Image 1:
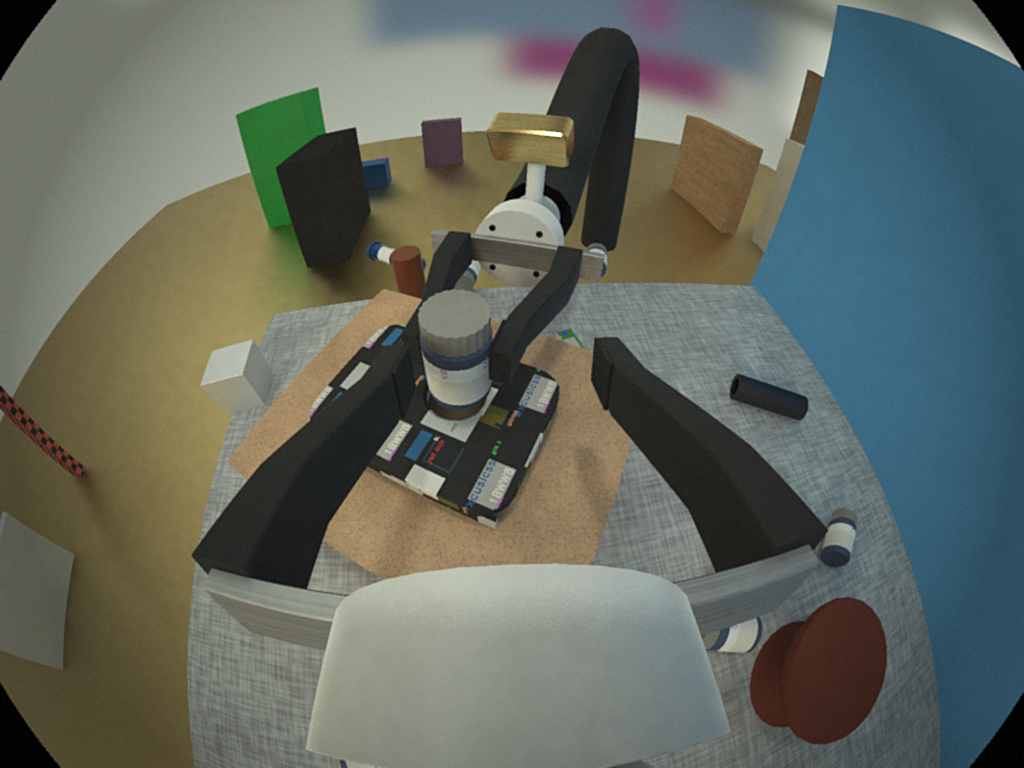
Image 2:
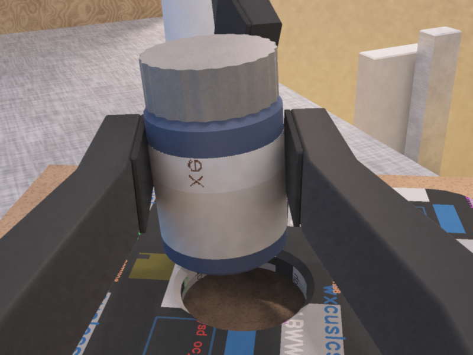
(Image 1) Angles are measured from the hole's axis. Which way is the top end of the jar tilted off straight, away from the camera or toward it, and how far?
Toward the camera, 2 degrees
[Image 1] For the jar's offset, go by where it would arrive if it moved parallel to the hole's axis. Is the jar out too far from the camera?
No
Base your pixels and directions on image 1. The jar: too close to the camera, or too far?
Too close
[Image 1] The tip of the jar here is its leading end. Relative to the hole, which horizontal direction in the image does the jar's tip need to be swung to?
Right
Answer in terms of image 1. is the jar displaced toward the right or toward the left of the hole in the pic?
toward the right
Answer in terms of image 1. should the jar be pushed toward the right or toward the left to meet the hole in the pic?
toward the left
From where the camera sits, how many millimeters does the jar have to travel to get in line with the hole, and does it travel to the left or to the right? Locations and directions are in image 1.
2.8 mm, to the left
